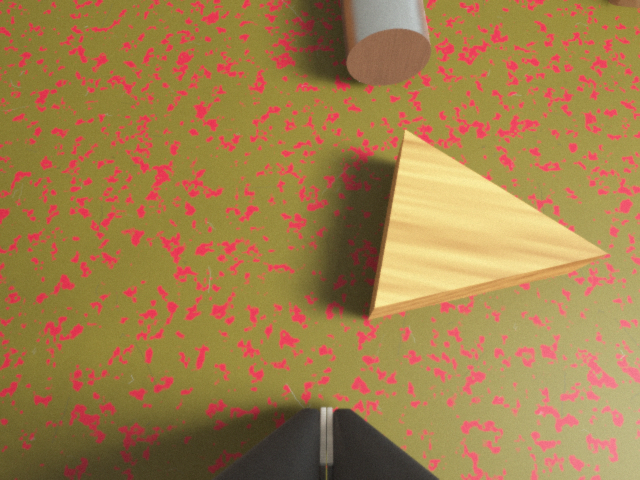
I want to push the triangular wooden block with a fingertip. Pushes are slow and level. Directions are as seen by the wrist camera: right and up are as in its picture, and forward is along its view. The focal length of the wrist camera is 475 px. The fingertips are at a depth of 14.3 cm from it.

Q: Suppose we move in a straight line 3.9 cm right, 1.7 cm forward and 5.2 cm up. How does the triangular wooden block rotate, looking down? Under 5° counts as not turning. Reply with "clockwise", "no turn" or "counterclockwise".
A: clockwise

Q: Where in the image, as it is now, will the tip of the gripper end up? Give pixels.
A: (441, 248)
